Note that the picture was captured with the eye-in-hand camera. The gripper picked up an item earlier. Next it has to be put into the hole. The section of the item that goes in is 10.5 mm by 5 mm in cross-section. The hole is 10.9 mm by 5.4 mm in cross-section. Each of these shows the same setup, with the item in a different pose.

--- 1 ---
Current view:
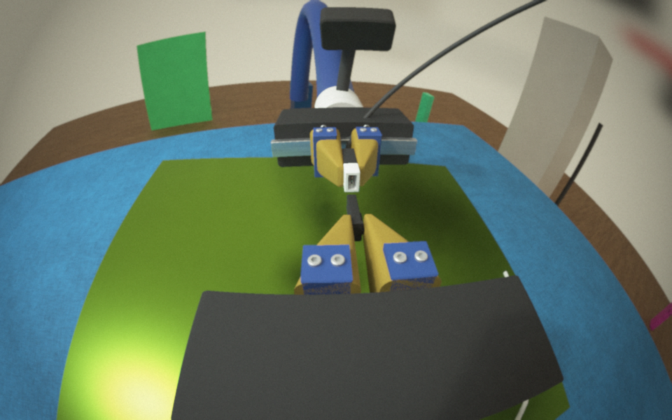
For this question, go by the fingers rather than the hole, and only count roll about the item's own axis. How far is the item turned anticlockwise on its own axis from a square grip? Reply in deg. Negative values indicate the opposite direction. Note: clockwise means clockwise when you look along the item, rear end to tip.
0
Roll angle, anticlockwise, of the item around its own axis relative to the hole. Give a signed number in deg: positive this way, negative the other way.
0
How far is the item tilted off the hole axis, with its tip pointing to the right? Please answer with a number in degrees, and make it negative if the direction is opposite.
-1
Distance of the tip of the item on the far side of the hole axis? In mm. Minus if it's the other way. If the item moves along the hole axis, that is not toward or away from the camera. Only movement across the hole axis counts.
0.8
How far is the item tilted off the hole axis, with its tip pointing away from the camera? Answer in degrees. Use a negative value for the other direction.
0
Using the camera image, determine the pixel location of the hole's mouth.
(352,182)
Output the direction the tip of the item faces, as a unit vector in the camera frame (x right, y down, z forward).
[-0.06, -0.62, 0.78]

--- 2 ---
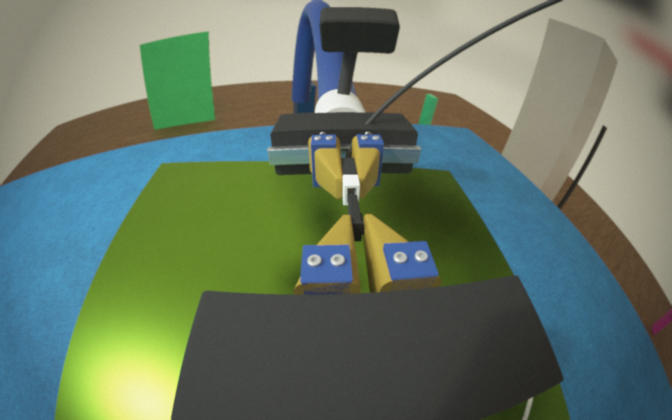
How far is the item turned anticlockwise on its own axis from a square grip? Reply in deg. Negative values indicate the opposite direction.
0
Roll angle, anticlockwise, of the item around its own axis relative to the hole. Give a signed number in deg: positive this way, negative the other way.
0
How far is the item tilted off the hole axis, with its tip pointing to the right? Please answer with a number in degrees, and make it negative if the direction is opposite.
0
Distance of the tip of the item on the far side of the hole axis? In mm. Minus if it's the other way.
0.0
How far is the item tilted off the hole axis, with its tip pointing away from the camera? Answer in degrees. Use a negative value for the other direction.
0
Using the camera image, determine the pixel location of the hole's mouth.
(351,195)
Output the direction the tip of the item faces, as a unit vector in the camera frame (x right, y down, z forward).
[-0.03, -0.62, 0.78]

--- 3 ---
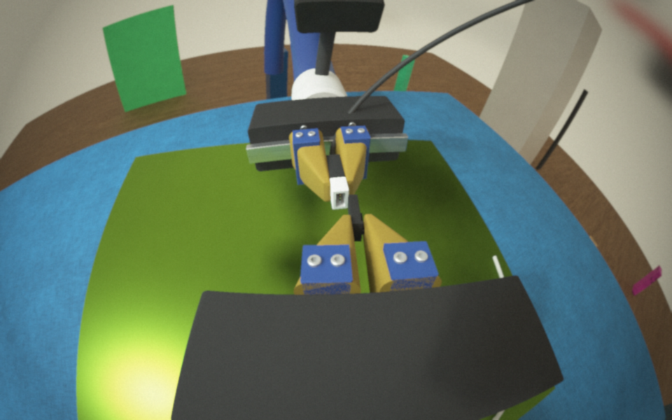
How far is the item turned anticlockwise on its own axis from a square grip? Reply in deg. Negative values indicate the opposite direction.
0
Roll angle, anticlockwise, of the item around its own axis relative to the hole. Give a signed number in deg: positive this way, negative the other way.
0
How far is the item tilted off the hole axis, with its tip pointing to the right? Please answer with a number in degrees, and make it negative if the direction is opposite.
4
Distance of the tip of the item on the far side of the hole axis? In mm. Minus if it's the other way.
2.2
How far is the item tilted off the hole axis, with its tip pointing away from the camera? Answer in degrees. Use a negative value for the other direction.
10
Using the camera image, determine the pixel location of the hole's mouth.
(340,200)
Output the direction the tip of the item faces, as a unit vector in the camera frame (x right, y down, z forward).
[-0.03, -0.62, 0.78]
